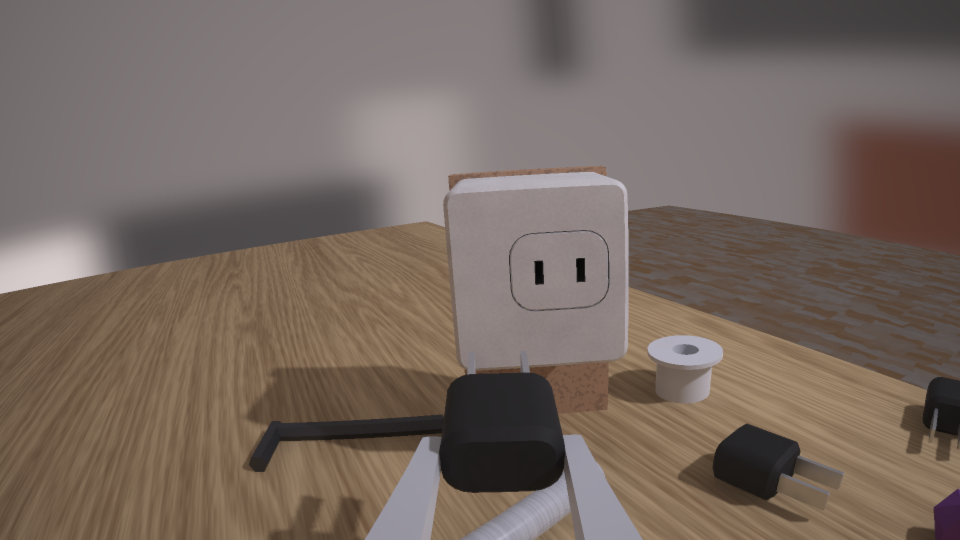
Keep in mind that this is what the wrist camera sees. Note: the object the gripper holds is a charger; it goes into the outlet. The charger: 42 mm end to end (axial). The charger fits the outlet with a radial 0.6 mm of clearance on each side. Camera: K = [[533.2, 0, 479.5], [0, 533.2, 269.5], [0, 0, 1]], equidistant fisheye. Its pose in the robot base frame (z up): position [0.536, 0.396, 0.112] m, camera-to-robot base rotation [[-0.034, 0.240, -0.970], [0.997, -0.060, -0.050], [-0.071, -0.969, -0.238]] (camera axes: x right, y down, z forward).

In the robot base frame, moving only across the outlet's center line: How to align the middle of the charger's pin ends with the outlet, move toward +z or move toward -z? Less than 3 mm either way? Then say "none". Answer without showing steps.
+z
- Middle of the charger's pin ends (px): (497, 362)
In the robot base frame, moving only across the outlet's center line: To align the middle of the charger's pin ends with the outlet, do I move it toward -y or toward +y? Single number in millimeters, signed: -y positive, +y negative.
-19.7
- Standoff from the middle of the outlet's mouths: 34.0 mm
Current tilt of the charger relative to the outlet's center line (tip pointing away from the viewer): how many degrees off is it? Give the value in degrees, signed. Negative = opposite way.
-4
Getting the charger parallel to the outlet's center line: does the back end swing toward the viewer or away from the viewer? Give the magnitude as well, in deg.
Toward, 4 deg
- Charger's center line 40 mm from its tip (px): (502, 461)
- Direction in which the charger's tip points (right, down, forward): [0.01, -0.30, 0.95]
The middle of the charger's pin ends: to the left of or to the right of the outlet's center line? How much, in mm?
Left, 21.4 mm
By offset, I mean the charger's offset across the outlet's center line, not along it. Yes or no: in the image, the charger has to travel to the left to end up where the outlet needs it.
No
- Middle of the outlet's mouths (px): (560, 271)
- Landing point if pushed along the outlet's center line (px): (497, 317)
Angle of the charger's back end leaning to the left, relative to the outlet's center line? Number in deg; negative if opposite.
-1
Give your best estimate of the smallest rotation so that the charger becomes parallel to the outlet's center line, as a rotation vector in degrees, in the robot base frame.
[0, -3, -1]
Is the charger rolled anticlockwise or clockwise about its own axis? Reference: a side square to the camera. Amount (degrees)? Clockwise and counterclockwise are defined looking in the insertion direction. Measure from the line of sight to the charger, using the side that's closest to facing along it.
Clockwise, 2 deg
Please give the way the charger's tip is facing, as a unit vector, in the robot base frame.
[-1.00, -0.02, 0.06]
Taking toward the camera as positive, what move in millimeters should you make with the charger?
10.7 mm
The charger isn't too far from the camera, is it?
Yes, it is.
